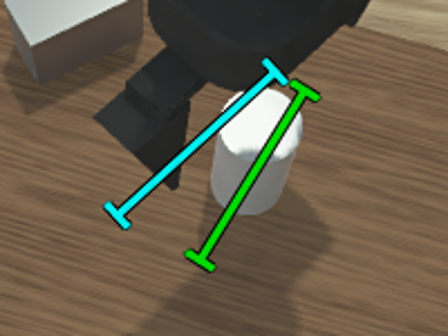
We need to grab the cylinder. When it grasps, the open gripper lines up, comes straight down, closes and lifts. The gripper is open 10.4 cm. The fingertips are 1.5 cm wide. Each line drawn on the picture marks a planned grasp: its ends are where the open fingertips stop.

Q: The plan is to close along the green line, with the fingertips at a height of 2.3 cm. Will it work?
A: Yes.
